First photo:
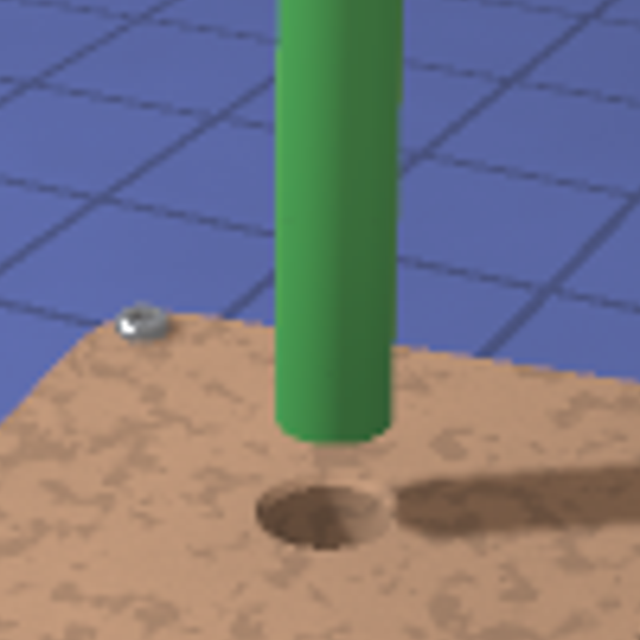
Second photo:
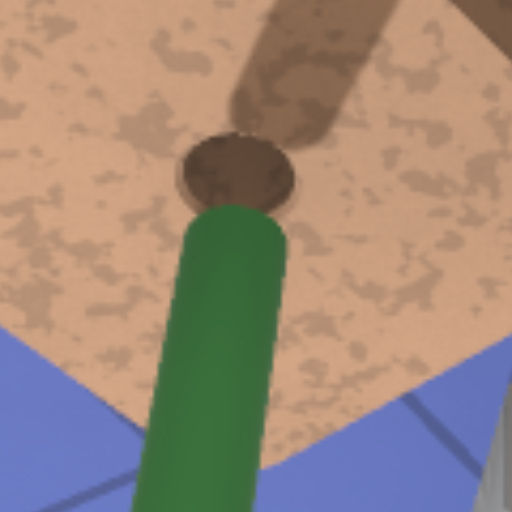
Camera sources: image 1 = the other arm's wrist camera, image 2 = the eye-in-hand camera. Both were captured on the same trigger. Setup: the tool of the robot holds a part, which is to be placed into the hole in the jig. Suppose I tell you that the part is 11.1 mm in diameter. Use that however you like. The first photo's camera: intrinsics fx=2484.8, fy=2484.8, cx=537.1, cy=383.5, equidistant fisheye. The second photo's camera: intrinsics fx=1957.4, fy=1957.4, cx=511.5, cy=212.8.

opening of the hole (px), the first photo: (328, 510)
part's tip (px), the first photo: (334, 417)
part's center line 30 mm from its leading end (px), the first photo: (338, 118)
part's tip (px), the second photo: (235, 244)
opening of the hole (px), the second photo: (238, 181)
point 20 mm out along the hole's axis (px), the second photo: (217, 309)
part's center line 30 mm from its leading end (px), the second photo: (201, 456)
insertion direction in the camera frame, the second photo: [0.00, -0.67, 0.74]
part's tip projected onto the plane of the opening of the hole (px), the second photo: (246, 179)
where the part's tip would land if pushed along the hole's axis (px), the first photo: (335, 513)

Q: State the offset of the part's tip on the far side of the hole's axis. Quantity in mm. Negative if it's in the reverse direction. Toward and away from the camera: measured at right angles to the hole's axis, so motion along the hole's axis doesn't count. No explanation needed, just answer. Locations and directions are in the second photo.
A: -0.5

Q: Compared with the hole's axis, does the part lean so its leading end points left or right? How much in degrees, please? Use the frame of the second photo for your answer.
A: 0°
